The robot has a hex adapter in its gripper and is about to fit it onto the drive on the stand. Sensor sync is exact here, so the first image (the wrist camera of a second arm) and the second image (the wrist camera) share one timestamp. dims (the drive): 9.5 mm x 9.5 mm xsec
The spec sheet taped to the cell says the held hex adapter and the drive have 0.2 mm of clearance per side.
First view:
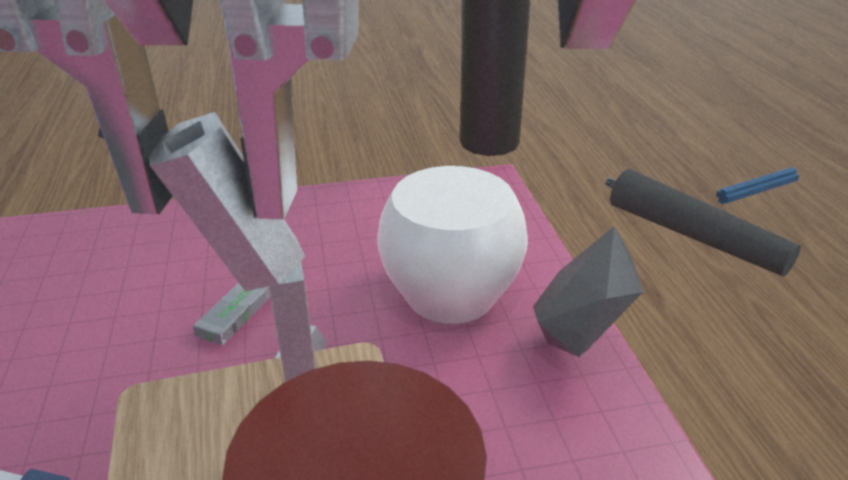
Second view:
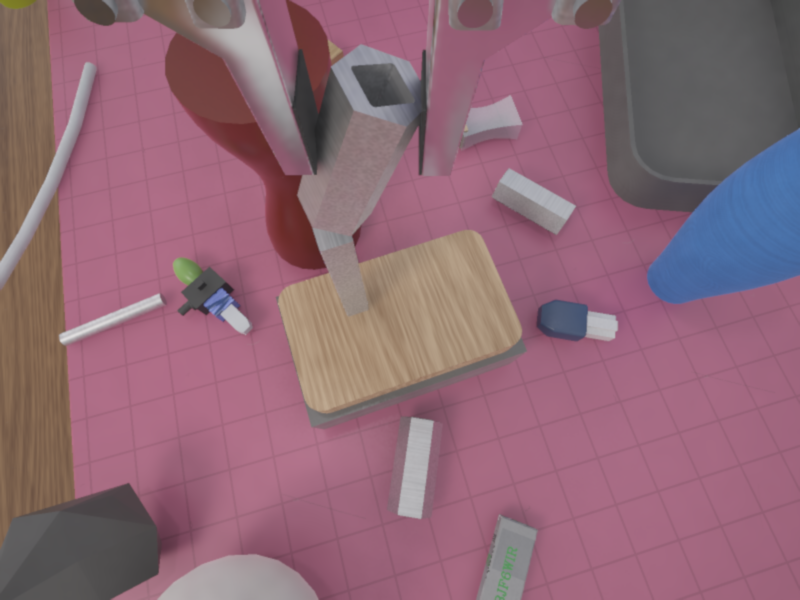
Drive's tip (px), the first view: [284, 272]
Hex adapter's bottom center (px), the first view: [271, 264]
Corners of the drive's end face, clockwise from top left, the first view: [265, 265], [300, 259], [304, 280], [268, 286]
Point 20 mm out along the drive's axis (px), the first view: [275, 210]
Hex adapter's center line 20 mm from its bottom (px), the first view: [231, 207]
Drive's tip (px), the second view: [331, 231]
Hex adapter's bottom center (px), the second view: [334, 205]
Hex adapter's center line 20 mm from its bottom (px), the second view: [354, 156]
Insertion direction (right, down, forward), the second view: [0.00, 0.30, 0.95]
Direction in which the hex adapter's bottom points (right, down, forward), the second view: [-0.35, 0.38, 0.86]
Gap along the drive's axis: 6 mm
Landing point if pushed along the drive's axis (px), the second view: [338, 216]
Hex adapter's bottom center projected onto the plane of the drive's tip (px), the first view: [274, 283]
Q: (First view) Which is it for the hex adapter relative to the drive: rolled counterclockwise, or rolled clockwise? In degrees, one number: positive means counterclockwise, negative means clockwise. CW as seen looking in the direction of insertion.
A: 8
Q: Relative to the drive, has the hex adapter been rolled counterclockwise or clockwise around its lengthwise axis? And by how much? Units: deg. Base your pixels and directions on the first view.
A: 8° counterclockwise
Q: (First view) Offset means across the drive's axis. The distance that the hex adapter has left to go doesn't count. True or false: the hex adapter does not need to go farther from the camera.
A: False
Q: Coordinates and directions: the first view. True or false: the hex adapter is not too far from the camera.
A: True
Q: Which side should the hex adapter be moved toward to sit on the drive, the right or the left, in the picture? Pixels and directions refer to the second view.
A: left
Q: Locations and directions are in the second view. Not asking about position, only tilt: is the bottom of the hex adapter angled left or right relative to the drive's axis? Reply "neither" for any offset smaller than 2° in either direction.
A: Left
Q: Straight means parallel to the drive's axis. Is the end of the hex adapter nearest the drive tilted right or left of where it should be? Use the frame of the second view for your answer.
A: left
